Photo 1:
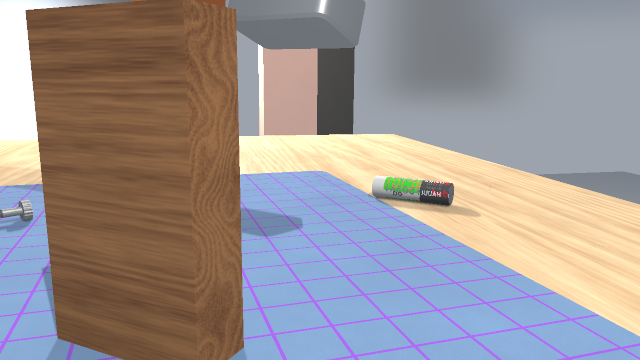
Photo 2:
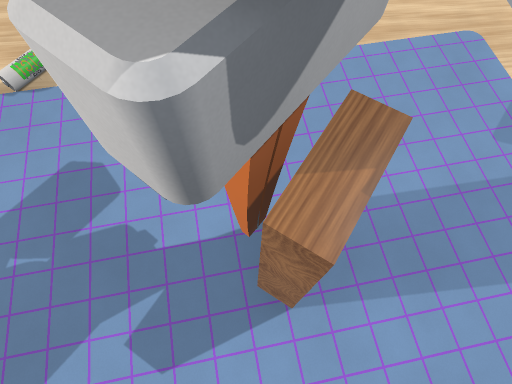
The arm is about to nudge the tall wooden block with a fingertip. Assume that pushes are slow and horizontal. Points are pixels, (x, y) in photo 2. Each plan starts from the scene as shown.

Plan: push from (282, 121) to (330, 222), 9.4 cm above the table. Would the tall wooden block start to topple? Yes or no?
Yes

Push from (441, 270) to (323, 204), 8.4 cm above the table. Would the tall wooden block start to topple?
Yes.
